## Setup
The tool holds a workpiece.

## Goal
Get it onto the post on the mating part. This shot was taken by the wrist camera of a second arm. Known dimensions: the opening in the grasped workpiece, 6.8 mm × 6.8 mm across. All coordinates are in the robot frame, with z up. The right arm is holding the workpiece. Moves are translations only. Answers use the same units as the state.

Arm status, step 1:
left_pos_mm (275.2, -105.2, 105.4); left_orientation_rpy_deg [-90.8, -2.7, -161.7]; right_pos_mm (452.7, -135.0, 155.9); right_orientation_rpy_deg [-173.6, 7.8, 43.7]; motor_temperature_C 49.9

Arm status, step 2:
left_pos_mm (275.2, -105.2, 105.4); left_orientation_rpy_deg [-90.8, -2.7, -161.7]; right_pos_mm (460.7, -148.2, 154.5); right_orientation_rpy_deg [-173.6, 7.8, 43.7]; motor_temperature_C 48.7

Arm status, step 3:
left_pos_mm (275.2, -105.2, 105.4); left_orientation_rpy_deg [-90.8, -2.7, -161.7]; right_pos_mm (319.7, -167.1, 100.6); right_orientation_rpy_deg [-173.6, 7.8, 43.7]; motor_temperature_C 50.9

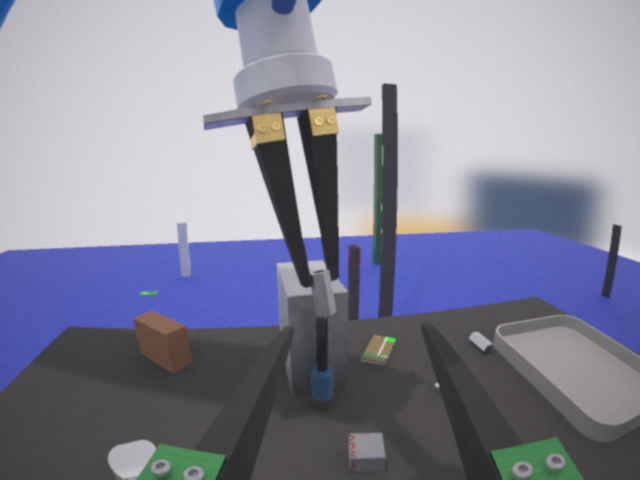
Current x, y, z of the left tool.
(275.2, -105.2, 105.4)
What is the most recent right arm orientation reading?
[-173.6, 7.8, 43.7]
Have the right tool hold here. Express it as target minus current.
(0.0, 0.0, 0.0)
